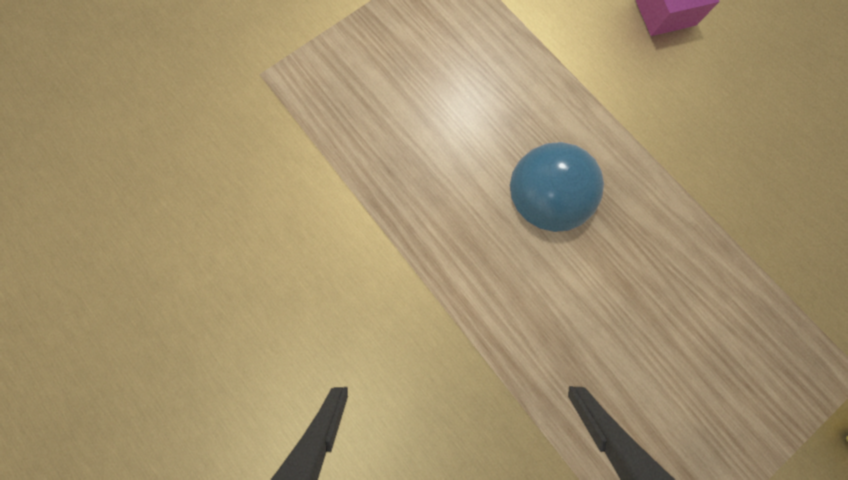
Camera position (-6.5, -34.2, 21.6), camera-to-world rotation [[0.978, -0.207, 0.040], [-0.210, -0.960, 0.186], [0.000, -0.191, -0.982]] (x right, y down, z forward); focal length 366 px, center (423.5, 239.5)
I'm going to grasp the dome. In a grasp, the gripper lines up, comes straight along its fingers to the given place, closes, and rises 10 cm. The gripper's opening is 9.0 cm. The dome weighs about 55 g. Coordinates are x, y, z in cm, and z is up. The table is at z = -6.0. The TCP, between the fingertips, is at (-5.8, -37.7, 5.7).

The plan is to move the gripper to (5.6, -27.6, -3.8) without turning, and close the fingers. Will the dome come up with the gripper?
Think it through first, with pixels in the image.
Open fingertips: (504, 185) and (627, 184)
Their height above the table: 2.2 cm
Way in: clear.
The fingers overlap it by 1.3 cm from their tips.
They meet a corner or a slope.
That's too steep for friction to hold.
Answer: No.

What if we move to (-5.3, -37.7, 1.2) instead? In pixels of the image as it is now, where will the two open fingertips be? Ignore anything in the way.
(375, 370) and (544, 370)

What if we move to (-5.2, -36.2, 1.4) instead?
(370, 343) and (538, 342)

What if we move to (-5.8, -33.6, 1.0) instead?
(353, 298) and (514, 297)

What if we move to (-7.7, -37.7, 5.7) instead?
(302, 401) and (523, 401)

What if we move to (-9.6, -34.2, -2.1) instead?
(304, 321) and (447, 321)

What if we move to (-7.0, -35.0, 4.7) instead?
(316, 330) and (517, 330)

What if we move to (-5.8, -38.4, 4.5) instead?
(356, 402) and (561, 401)

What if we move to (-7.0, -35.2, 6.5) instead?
(302, 339) and (527, 339)
